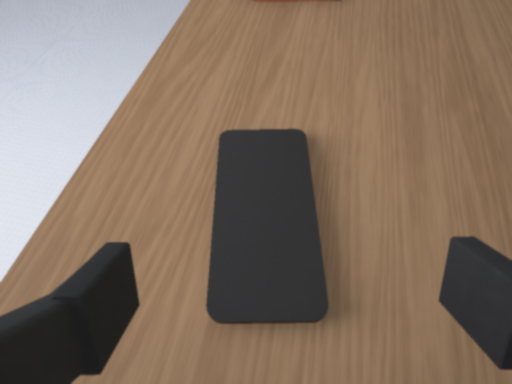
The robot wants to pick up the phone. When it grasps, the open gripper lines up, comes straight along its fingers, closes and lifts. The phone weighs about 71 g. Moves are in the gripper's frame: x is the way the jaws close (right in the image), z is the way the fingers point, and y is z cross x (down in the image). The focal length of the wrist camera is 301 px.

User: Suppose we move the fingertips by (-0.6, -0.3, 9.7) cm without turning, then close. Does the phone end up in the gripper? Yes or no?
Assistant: No

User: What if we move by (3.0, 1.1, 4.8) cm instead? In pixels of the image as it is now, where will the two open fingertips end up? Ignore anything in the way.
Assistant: (233, 240) and (442, 236)

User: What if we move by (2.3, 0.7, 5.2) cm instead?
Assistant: (221, 228) and (426, 225)
